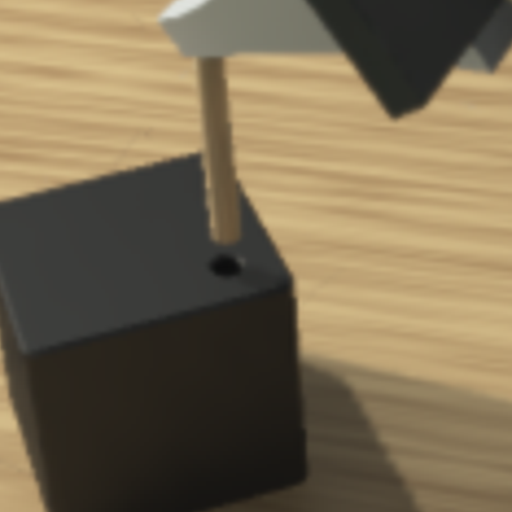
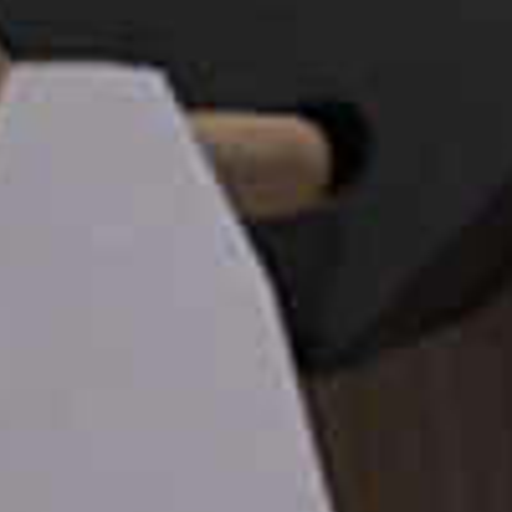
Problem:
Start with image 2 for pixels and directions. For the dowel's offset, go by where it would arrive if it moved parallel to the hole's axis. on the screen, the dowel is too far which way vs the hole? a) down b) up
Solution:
a

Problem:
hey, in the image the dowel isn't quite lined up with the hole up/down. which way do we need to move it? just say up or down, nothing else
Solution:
up

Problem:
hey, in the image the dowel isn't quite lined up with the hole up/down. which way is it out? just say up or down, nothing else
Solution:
down
